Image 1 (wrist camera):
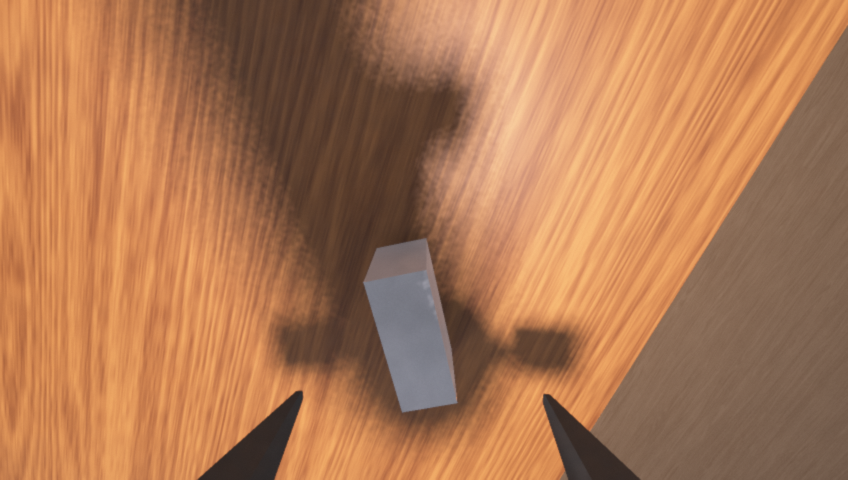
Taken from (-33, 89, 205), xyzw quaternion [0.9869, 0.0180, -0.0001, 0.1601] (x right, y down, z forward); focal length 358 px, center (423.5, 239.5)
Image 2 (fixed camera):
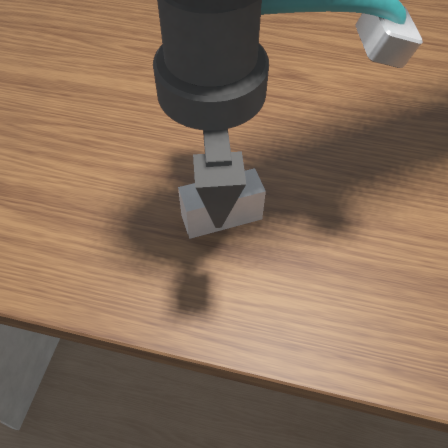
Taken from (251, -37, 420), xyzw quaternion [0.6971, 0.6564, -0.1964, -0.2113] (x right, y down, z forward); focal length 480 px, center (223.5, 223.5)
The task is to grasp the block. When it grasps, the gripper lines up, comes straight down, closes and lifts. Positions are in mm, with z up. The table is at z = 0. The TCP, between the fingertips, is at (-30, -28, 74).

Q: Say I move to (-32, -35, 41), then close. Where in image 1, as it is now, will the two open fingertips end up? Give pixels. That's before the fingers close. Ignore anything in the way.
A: (319, 360) and (518, 363)

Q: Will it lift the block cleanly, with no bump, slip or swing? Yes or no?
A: Yes
